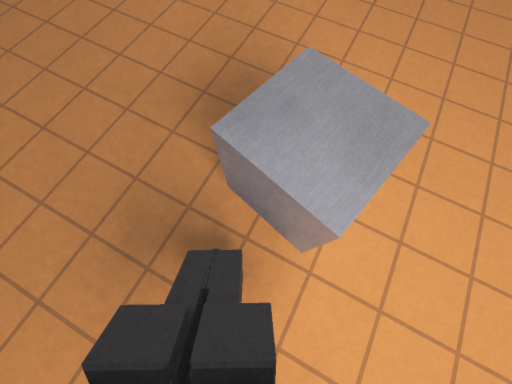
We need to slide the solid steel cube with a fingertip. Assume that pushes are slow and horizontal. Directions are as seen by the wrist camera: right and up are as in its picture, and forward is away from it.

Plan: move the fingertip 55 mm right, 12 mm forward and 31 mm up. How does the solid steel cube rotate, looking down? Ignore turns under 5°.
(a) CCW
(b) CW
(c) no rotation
a

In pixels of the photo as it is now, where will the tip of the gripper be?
(318, 200)

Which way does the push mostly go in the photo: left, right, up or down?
right

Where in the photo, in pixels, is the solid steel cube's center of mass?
(304, 162)

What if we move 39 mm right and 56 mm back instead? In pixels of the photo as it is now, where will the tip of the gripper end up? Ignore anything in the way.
(331, 332)

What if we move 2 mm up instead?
(216, 259)
